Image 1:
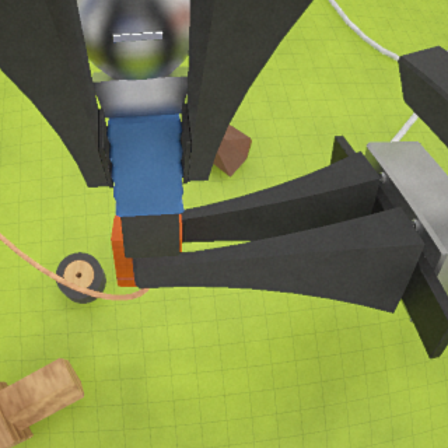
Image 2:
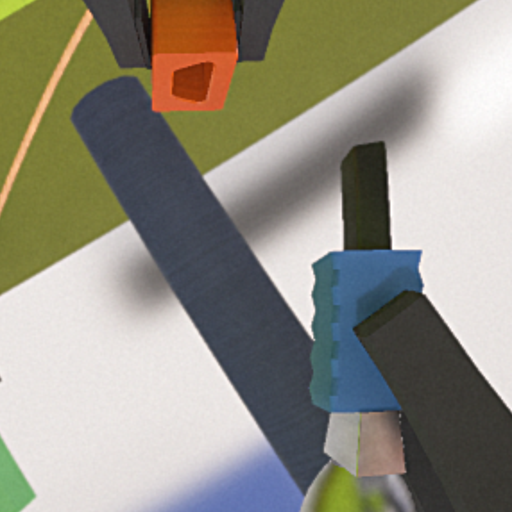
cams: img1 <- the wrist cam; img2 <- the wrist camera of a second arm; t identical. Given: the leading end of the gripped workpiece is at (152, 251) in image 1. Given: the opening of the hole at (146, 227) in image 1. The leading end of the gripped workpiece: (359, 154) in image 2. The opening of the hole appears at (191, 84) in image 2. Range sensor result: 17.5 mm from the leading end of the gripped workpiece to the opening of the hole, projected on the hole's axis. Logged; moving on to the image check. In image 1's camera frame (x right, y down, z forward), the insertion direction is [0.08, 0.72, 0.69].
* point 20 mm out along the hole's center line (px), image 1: (143, 187)
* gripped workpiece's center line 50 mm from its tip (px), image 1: (143, 107)
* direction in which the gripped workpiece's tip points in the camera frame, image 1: [0.08, 0.77, 0.63]
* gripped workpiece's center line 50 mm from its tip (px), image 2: (363, 411)
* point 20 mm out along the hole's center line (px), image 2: (196, 178)
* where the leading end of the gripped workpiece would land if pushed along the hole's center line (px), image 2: (347, 75)
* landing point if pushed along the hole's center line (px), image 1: (154, 287)
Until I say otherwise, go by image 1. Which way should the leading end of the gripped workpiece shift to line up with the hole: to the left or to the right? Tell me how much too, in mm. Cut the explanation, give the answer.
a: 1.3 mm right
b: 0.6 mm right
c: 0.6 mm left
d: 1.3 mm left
d
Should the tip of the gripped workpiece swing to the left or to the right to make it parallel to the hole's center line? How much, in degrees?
0°
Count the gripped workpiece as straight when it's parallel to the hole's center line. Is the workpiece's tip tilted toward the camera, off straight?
Yes.
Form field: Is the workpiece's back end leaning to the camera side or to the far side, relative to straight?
The back end leans 5° to the far side.
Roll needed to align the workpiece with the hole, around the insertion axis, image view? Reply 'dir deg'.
cw 4
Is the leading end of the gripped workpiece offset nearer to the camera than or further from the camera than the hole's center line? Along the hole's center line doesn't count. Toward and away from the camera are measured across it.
nearer
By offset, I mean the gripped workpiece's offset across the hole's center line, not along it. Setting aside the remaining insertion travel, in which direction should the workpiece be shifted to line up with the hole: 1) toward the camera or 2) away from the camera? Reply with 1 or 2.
2
